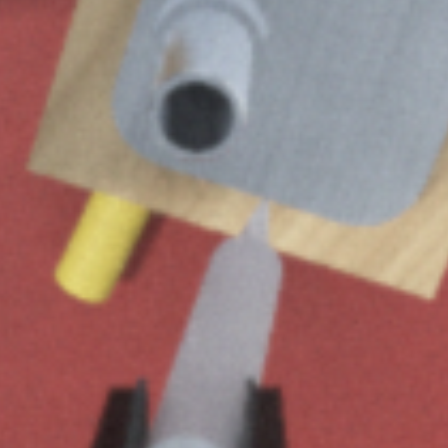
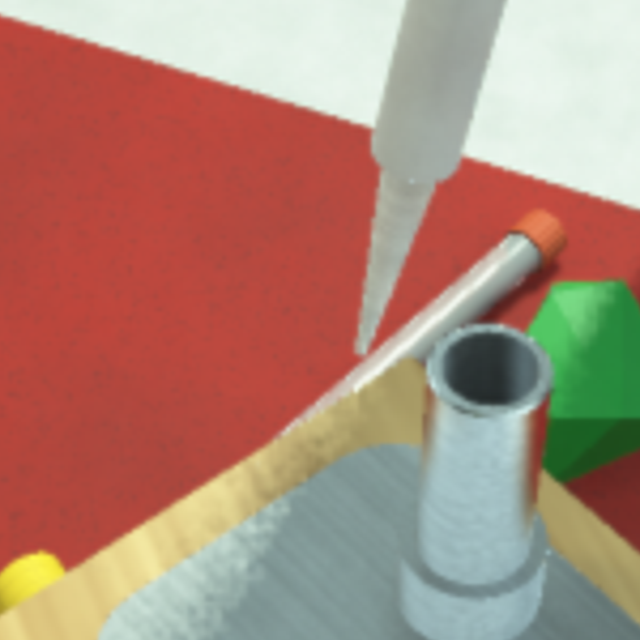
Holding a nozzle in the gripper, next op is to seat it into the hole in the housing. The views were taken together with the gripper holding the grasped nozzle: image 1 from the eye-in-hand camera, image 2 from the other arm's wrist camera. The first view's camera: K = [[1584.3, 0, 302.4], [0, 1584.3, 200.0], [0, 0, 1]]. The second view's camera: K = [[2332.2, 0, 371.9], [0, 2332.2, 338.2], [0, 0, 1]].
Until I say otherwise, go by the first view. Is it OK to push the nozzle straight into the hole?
Not yet. Swing the nozzle's rear end 4° to the right and 8° away from the viewer, pivoting on its leading end. Shift the nozzle 10.7 mm to the left and 9.6 mm toward the viewer. Then push it straight in.
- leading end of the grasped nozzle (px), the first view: (263, 204)
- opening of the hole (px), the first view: (196, 117)
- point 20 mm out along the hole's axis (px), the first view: (186, 170)
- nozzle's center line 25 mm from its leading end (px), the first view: (249, 257)
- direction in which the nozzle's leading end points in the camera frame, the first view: [0.05, -0.26, 0.96]
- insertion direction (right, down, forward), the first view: [0.00, -0.39, 0.92]
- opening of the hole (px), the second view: (490, 368)
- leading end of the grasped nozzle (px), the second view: (361, 351)
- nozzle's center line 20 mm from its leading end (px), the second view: (396, 222)
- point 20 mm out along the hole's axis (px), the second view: (504, 238)
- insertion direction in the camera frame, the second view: [-0.03, 0.67, 0.74]
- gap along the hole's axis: 5.7 mm
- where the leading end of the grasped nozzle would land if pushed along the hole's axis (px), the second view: (359, 386)
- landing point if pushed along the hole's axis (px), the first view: (264, 188)
